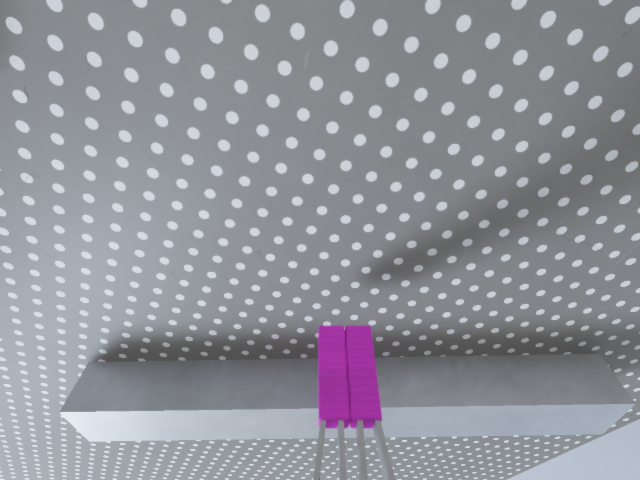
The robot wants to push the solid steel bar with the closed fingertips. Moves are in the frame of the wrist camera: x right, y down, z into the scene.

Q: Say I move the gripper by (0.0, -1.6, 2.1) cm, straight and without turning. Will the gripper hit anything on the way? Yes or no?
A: Yes
